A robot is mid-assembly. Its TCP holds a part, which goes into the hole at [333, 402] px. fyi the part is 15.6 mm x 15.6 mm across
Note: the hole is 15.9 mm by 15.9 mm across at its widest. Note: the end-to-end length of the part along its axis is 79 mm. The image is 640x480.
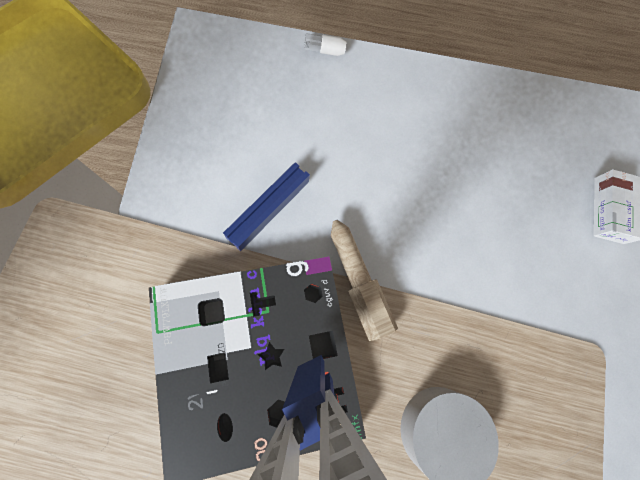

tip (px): (315, 372)
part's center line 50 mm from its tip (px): (312, 397)
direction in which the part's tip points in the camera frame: [0.01, 0.16, 0.99]
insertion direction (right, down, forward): [-0.10, 0.24, 0.97]
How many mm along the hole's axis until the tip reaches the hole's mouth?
Hard to tell from nearly end-on: probably 5 to 31 mm. A look from the side would help.
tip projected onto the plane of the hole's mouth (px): (312, 368)
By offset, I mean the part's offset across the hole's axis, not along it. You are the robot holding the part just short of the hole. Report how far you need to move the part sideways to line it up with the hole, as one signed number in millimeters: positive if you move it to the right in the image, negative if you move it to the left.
+14.3 mm
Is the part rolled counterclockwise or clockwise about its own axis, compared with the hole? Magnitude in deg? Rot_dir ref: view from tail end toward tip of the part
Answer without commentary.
counterclockwise, 15°
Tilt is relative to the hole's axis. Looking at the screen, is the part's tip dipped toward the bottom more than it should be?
No
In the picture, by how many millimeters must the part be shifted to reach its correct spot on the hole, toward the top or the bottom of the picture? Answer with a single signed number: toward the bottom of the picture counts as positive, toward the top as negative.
+20.9 mm
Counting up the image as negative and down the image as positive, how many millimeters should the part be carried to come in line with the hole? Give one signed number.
+20.9 mm
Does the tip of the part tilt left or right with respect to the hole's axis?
right
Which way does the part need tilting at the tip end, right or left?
Left
